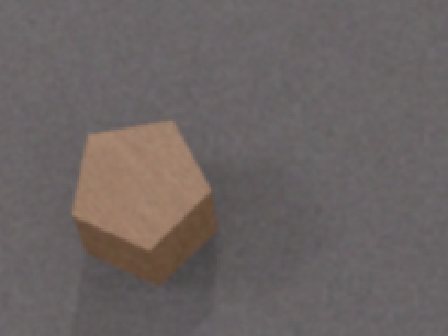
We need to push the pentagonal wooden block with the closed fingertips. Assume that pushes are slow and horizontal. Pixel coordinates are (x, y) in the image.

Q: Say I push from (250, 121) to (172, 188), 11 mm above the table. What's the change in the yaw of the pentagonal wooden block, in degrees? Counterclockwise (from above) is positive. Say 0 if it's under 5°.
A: 0
